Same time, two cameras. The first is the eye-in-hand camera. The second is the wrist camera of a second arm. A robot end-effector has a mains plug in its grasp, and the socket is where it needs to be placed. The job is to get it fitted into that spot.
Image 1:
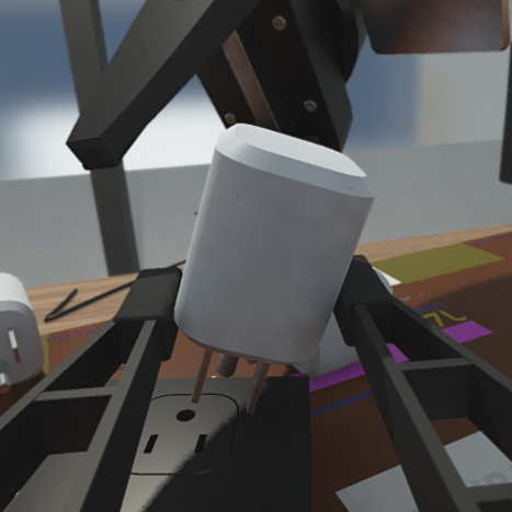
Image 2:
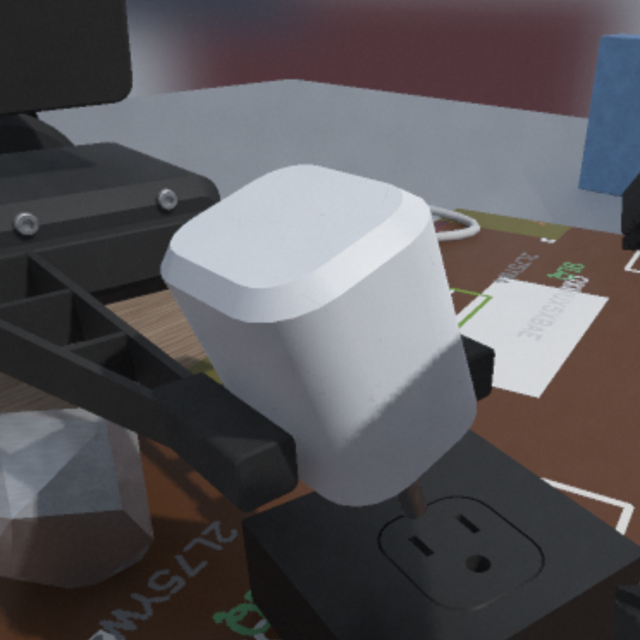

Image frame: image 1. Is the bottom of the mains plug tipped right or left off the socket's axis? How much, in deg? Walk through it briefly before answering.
Bottom at [223, 387]
50 mm back along its center line: [283, 191]
If it were straight, that would be at [202, 180]
The difference has a component of 77.2 px right
At about 4.83 px/mm, that's 77.2 / 4.83 = 16.0 mm
Its top leans asin(16.0 / 50) = 19° that way, so its bottom points left
Answer: left, 19°
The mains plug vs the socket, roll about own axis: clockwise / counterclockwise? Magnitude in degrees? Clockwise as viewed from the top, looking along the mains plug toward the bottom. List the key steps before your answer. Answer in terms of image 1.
Across its bottom, its midline runs from [194, 381] to [252, 392]
Matched to the socket, that would run from [195, 379] to [252, 394]
So it's rolled about 7° counterclockwise
Answer: counterclockwise, 7°
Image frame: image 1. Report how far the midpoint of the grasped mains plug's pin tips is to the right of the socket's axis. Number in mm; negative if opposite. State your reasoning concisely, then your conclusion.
Bottom at [223, 387], socket at [180, 429]
Gap along the axis ≈ 16.4 mm
Pushed straight in, it lands at [229, 442]
Its miss has a component of 47.0 px right
Scale that way ≈ 4.0 px/mm
Offset = 47.0 / 4.0 = 11.8 mm
Answer: 11.8
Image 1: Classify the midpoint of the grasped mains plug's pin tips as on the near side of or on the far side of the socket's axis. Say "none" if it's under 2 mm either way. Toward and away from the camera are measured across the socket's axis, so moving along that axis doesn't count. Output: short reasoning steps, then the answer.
Image 1: bottom at [223, 387], socket at [180, 429]
Image 2: bottom at [395, 496], socket at [459, 547]
Let g be the gap along the axis, d the offset away from image 1's camera, and s the offset to the right in image 1
s ≈ 11.8 mm
In image 1 it looks 7.5 mm out along the axis: 0.79 g + 0.61 d - 0.03 s = 7.5
In image 2 it looks 8.5 mm out along the axis: 0.75 g - 0.35 d - 0.57 s = 8.5
Solving: g = 16.4 mm, d = -8.4 mm
Answer: near side
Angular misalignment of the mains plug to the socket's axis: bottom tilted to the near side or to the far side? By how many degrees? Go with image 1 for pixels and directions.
far side, 5°
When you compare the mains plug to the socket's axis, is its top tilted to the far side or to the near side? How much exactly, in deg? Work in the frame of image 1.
near side, 5°
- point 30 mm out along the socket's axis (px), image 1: [166, 328]
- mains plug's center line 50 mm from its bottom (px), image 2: [306, 277]
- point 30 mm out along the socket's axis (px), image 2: [469, 426]
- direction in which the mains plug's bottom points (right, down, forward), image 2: [0.24, 0.69, 0.69]
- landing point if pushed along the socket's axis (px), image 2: [394, 560]
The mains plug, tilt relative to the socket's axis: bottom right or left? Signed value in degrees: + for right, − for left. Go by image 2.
15
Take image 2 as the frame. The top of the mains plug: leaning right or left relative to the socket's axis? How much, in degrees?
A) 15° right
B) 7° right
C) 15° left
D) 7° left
C
